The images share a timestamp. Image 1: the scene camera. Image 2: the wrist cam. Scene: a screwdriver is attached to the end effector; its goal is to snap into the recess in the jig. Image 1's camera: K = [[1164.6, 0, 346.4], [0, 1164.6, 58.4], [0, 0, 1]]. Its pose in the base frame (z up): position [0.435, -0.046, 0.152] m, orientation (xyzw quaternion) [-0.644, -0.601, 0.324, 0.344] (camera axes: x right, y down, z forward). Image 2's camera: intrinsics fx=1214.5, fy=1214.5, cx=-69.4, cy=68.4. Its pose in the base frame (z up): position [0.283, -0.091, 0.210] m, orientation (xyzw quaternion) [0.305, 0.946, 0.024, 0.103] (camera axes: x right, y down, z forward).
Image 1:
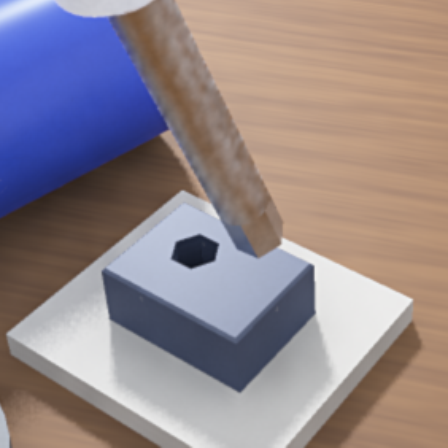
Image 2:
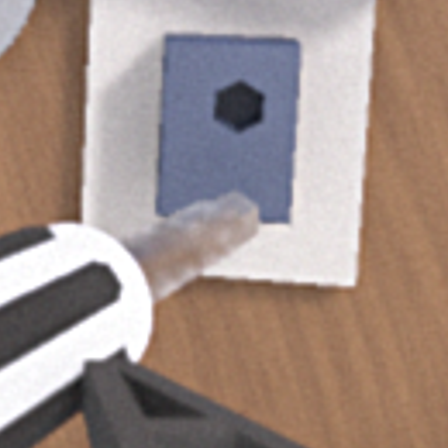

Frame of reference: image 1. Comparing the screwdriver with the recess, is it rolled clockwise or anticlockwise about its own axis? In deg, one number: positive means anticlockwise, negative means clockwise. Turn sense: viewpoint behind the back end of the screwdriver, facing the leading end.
1.5

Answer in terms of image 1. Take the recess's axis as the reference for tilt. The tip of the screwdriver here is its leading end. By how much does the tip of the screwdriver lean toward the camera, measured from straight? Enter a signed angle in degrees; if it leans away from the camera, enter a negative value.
-13.1°

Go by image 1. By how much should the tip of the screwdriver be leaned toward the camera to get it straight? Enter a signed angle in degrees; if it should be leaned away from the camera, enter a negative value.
13.1°

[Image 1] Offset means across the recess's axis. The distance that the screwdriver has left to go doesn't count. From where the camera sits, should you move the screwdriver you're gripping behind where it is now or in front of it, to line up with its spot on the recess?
Behind

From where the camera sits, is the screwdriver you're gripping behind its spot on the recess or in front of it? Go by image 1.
In front

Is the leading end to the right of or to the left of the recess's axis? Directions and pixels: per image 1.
right
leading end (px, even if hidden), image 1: x=261, y=237
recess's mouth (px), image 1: x=195, y=251
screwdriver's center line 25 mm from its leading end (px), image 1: x=211, y=143
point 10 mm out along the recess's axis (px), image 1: x=190, y=205
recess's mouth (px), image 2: x=239, y=106
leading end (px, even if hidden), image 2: x=234, y=217
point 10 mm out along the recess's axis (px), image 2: x=243, y=116
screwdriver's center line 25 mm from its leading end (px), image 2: x=181, y=246
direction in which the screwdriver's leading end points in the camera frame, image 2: [0.50, -0.04, 0.87]
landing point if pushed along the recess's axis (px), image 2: x=230, y=201
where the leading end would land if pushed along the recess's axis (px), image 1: x=264, y=288

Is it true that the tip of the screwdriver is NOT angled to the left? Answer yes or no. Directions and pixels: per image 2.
yes
